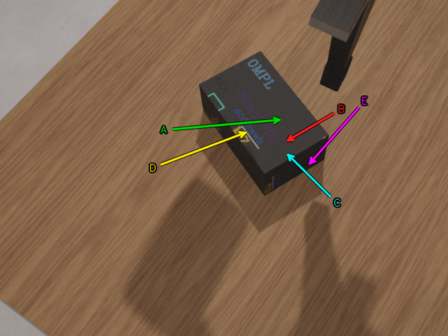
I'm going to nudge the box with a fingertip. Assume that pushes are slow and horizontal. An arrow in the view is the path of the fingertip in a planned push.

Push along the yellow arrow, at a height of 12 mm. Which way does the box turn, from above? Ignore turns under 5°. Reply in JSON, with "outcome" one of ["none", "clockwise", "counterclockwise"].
{"outcome": "none"}
